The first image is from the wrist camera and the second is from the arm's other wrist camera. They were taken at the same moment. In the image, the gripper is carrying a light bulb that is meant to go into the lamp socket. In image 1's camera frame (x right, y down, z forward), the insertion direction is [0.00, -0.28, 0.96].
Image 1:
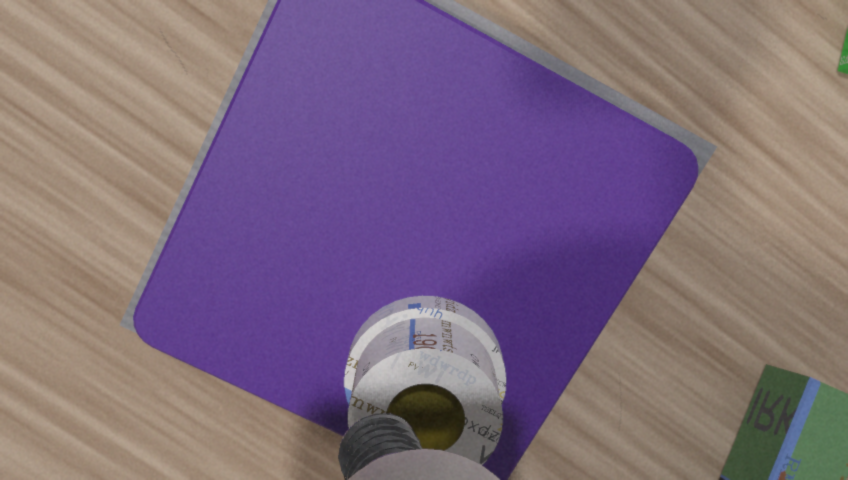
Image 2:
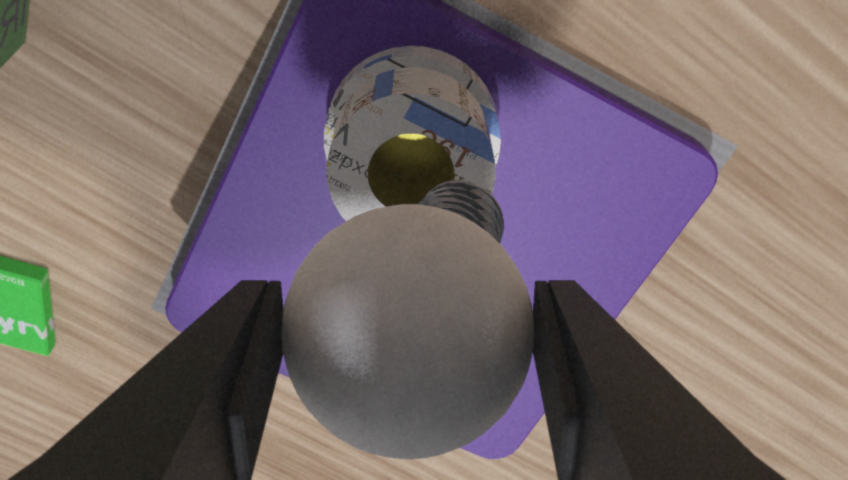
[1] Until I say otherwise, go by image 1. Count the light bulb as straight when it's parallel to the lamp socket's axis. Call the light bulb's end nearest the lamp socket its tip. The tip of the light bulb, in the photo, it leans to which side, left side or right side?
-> left
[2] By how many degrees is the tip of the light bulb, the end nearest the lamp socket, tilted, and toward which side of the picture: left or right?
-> 14° to the left
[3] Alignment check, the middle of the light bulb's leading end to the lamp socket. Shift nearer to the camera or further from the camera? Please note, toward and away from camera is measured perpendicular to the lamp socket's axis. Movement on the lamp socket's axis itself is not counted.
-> Further
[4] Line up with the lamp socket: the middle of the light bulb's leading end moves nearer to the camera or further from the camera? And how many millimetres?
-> 1.4 mm further
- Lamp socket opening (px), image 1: (425, 419)
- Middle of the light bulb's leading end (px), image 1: (377, 448)
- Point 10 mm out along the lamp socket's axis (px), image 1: (425, 447)
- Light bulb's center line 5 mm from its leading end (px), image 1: (383, 463)
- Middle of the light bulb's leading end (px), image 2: (461, 218)
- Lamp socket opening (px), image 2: (411, 175)
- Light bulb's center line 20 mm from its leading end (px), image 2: (431, 281)
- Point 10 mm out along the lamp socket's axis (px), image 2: (410, 199)
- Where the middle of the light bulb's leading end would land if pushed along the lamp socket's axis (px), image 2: (458, 184)
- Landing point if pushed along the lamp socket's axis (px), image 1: (381, 411)
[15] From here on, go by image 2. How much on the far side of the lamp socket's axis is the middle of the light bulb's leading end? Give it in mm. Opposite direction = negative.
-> +2.1
